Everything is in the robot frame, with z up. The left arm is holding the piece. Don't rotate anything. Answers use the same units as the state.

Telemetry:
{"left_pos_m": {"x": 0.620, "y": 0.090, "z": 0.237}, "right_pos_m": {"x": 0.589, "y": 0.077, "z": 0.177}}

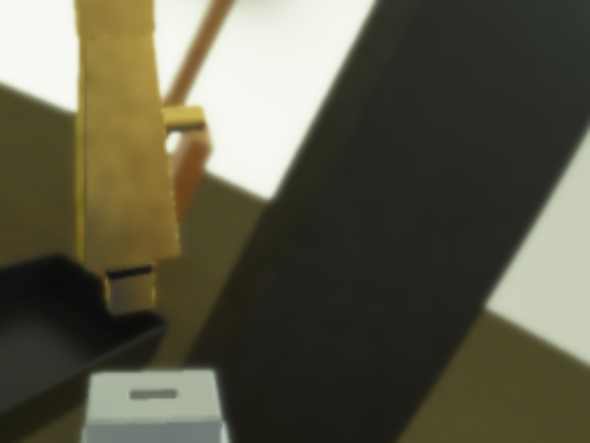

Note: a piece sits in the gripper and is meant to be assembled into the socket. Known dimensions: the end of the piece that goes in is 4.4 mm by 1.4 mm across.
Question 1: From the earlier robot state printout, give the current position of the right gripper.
{"x": 0.589, "y": 0.077, "z": 0.177}
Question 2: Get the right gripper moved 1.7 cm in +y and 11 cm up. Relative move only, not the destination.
{"x": 0.000, "y": 0.017, "z": 0.110}
